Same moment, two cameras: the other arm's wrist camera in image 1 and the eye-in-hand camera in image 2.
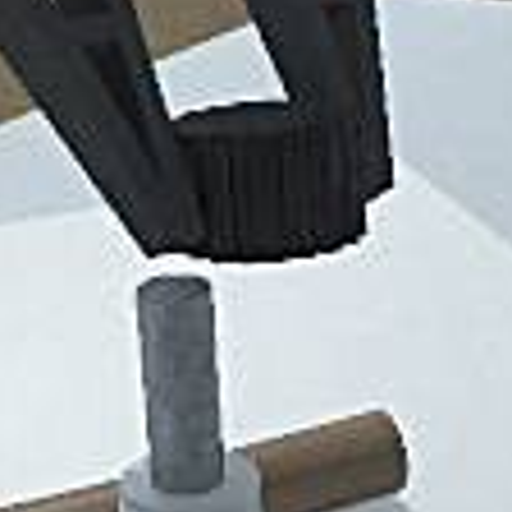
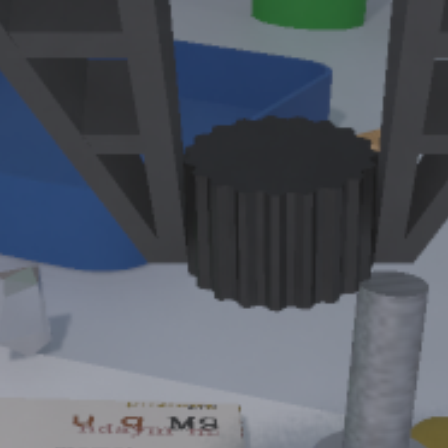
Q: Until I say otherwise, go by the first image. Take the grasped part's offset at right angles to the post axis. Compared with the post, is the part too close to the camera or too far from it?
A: Too far
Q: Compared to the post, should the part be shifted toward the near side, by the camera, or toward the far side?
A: Toward the near side, 8.0 mm.
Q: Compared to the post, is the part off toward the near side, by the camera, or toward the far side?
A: Toward the far side, 8.0 mm.
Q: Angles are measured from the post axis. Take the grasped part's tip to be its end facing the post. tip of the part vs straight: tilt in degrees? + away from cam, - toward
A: -8°
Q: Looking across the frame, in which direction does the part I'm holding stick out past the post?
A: To the right.
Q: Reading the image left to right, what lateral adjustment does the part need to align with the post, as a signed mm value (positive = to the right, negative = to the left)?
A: -11.0 mm
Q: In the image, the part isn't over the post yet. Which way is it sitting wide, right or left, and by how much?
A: Right, 11.0 mm
